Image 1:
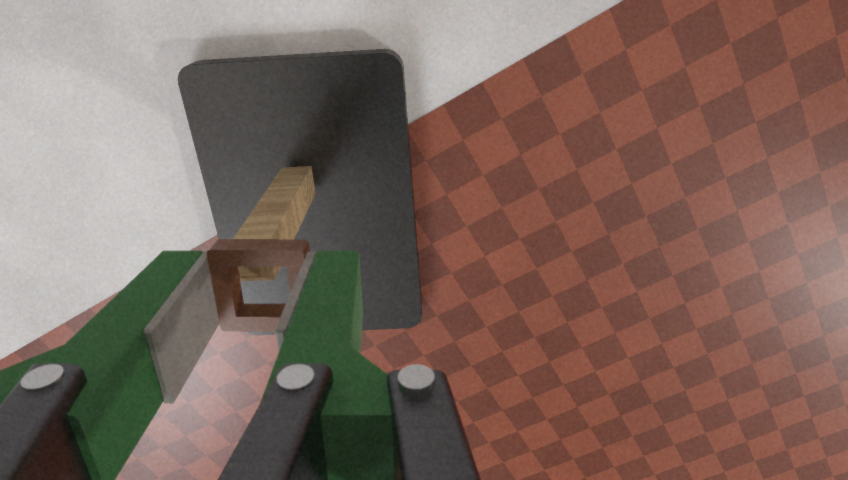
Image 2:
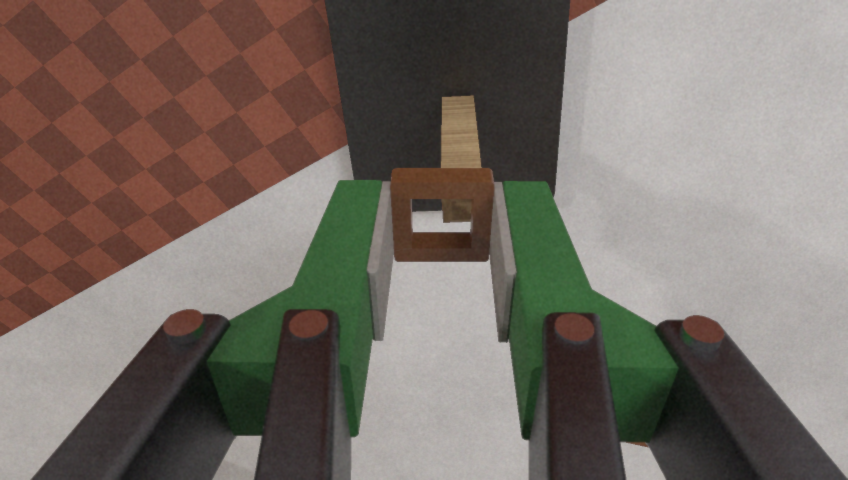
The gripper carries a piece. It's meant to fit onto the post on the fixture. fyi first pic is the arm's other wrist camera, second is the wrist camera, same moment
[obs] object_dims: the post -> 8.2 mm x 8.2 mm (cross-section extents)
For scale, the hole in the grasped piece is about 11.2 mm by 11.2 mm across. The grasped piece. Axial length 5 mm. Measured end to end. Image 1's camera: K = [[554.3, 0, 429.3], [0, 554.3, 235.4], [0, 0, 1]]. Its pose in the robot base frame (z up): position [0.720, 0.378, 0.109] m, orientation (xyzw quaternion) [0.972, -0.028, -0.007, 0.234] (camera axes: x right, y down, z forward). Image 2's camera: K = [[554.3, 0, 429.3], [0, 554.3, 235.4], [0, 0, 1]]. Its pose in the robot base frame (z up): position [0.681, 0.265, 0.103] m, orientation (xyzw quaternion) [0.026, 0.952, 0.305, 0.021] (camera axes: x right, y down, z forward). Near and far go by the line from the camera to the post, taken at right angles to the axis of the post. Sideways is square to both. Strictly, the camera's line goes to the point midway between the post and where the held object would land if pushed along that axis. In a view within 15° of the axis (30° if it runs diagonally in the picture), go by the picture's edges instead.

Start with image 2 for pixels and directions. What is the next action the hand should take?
Tilt the piece's rear end 2° closer to the camera, pivoting on its leading end. Twist it 3° counterclockwise, as seen from its rear end. Move the piece 4.1 mm right and 1.6 mm farther from the camera. Then push it straight on.
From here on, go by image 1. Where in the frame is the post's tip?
[248, 268]
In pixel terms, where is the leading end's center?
[267, 279]
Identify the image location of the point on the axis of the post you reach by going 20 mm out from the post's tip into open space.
[214, 328]
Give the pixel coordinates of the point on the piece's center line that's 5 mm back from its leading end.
[260, 292]
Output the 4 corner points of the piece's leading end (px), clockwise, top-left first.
[215, 238], [309, 238], [317, 318], [229, 317]
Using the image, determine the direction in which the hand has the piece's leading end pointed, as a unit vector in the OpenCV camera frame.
[0.01, -0.42, 0.91]
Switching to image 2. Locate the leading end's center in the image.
[441, 208]
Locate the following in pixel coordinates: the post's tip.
[462, 210]
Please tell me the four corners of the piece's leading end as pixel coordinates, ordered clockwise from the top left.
[391, 167], [492, 167], [486, 245], [395, 245]
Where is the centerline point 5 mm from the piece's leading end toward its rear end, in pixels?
[441, 224]
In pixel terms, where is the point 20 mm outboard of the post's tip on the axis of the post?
[466, 276]
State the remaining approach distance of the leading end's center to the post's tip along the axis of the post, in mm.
1.8 mm
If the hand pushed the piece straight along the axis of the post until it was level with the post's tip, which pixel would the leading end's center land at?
[441, 203]
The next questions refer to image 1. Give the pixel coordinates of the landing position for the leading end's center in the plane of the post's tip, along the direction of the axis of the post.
[270, 275]
